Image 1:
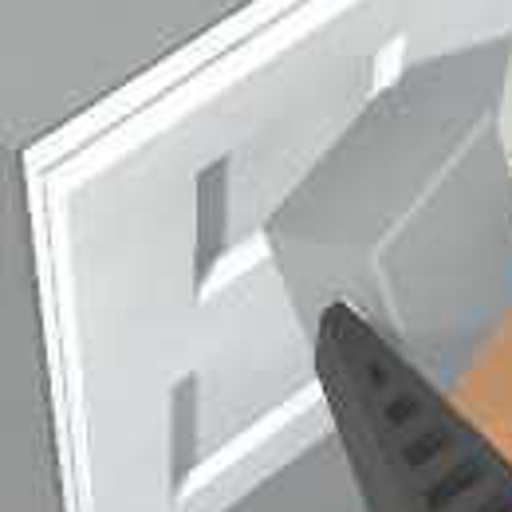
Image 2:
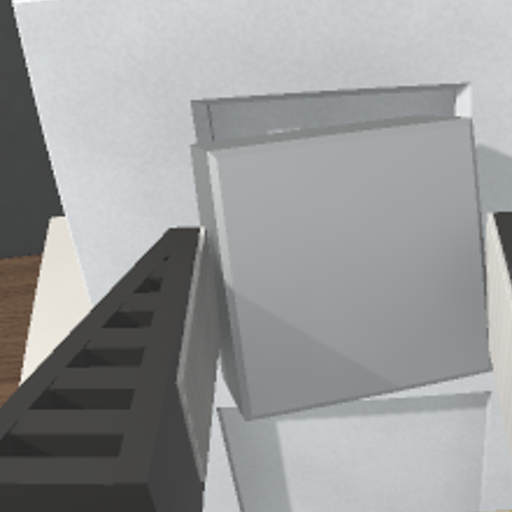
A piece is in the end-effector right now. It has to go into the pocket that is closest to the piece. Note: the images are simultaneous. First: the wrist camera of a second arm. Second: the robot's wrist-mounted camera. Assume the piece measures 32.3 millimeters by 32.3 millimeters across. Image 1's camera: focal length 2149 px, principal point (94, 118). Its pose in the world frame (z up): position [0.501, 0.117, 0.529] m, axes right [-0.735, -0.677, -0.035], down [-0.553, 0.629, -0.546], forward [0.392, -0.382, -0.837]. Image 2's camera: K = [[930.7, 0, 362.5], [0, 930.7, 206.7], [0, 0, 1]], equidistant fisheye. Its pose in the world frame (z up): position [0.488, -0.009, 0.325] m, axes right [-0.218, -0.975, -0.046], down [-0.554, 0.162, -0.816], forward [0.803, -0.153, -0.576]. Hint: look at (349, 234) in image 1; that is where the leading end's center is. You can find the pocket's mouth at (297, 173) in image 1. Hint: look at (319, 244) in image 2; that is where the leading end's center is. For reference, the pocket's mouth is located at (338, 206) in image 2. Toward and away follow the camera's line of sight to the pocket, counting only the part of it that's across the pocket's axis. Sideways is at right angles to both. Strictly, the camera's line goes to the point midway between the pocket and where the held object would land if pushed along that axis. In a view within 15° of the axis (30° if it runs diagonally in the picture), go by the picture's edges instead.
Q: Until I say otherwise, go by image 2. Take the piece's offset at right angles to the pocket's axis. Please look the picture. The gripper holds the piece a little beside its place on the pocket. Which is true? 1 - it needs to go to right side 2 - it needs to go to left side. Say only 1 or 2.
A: 1

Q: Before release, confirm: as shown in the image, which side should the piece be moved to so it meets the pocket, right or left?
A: Right

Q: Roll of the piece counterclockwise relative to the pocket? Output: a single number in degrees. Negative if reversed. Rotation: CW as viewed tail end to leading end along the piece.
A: -1

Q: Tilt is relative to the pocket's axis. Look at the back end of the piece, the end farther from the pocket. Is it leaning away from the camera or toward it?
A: Toward it

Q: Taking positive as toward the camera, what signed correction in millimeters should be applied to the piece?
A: -4 mm

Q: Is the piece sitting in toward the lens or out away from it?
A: in

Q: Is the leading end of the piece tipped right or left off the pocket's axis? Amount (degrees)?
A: left, 14°

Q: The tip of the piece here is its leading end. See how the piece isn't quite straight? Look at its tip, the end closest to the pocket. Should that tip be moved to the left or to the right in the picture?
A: Right
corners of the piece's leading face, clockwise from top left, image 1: (377, 93), (429, 241), (321, 373), (261, 226)
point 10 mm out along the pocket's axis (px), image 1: (339, 216)
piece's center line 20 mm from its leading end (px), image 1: (459, 263)
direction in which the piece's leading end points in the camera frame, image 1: [-0.71, -0.17, 0.68]
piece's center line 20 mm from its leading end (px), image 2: (359, 268)
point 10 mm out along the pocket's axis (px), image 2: (340, 246)
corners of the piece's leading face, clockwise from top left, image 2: (196, 149), (411, 121), (432, 329), (226, 368)
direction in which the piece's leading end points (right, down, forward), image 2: [-0.28, -0.11, 0.95]
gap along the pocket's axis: 15 mm
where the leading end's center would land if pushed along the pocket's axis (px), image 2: (319, 183)
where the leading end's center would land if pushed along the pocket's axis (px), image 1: (285, 167)
